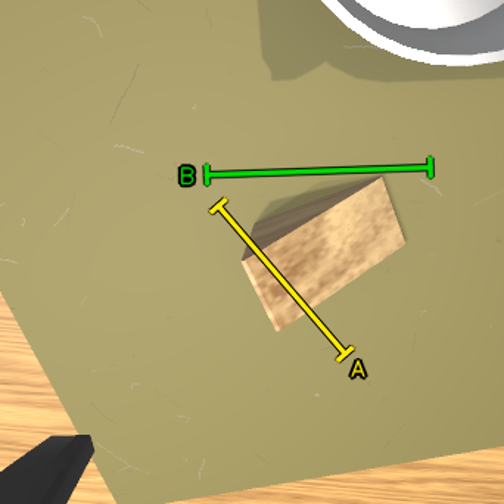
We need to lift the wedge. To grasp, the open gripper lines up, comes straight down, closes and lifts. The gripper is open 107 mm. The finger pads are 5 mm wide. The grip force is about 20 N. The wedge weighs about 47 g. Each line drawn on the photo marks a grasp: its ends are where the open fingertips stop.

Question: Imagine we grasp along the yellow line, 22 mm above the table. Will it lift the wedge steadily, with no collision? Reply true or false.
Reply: true
